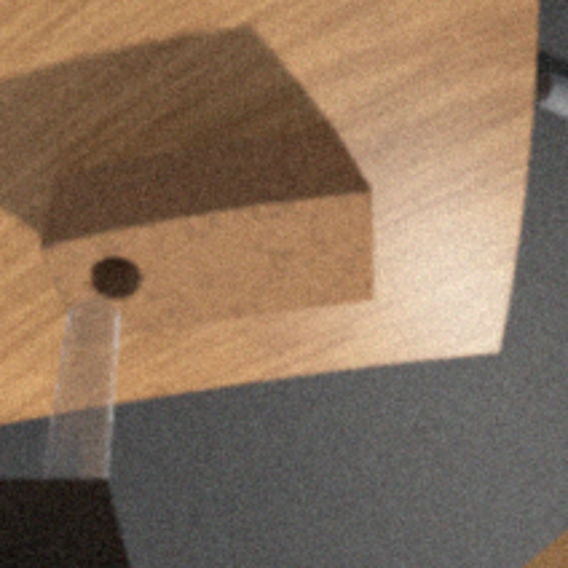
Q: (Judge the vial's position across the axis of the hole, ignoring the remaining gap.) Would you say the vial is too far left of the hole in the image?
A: Yes
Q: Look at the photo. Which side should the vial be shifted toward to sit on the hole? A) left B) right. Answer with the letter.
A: B
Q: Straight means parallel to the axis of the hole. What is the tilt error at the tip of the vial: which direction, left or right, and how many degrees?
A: Right, 2°
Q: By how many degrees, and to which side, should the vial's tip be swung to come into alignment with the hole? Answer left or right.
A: 2 degrees, left
